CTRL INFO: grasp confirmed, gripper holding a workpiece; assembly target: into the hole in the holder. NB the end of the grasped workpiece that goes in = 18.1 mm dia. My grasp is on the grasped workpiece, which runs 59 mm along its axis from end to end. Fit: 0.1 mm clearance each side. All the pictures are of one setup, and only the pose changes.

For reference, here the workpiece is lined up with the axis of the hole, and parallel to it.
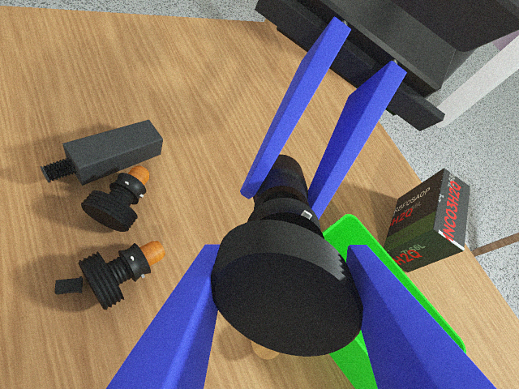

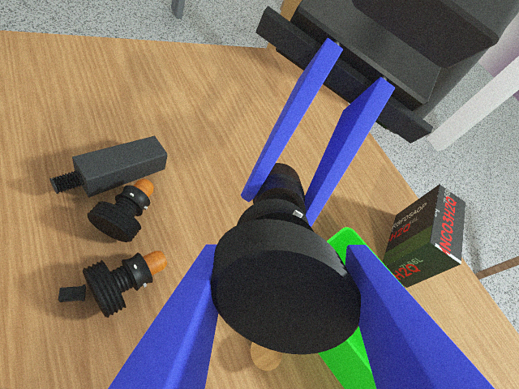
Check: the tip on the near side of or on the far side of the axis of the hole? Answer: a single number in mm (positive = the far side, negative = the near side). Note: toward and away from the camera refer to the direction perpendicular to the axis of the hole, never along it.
-2.5
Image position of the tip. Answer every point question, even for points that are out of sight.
(268, 215)
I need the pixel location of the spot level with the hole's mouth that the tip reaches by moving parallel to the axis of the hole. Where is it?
(268, 207)

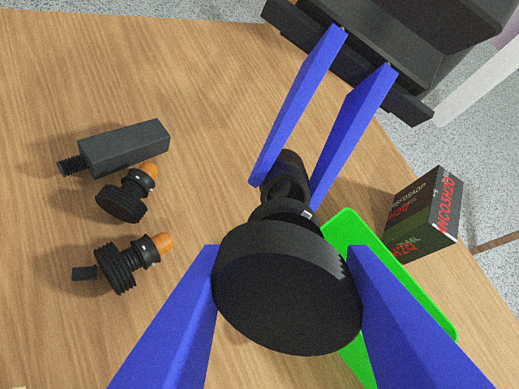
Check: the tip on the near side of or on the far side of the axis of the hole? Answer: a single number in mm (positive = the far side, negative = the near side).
-1.0
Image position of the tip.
(281, 213)
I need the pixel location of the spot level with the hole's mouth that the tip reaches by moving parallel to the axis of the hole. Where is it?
(280, 197)

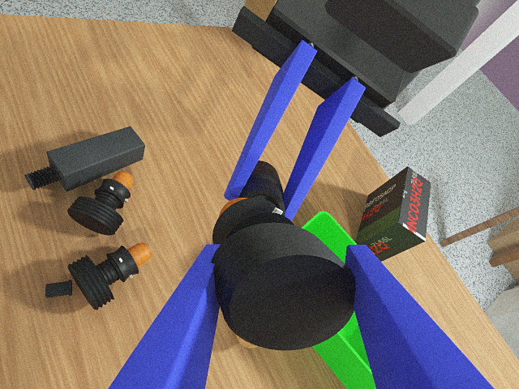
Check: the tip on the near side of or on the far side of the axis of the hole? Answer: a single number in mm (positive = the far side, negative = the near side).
-10.0
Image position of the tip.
(236, 213)
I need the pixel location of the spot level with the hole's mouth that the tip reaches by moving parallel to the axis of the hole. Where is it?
(238, 194)

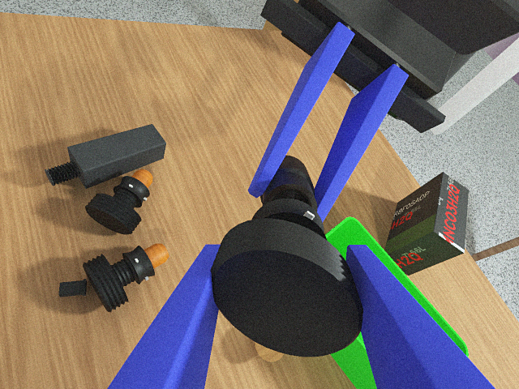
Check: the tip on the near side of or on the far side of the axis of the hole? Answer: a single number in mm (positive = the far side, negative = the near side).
0.2
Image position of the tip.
(286, 214)
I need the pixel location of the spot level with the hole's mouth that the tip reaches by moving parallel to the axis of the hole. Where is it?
(285, 210)
